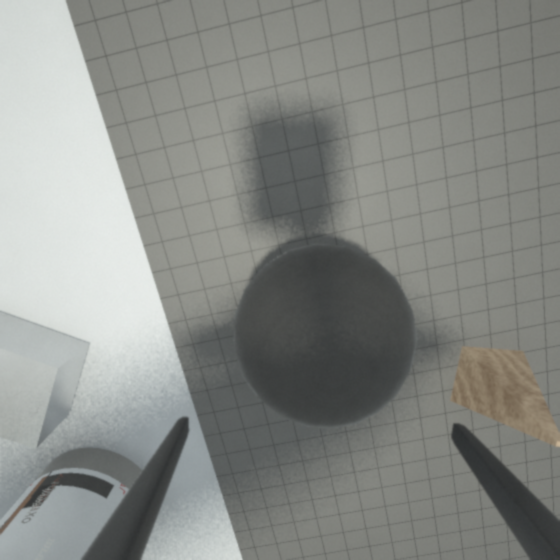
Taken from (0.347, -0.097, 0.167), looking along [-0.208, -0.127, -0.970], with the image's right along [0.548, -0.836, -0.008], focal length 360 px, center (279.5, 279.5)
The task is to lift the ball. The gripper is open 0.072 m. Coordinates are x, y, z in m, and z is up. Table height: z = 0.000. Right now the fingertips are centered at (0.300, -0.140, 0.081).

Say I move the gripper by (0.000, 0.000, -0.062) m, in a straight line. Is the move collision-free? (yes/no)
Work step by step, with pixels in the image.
Path of the gripper's tip: (320, 427) to (306, 337)
Height above the table: 0.081 m to 0.019 m
After 0.033 m, a finger hits the ball at (411, 367).
Answer: no

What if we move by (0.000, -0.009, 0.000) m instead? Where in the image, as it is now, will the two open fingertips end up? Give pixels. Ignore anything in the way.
(218, 440) and (478, 446)

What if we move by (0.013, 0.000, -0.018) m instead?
(222, 360) and (452, 365)

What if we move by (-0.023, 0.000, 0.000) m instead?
(148, 483) and (399, 489)

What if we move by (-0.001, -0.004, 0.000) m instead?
(199, 435) and (460, 441)

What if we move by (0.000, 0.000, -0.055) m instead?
(222, 341) and (392, 345)

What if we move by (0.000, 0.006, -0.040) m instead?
(201, 349) and (391, 353)
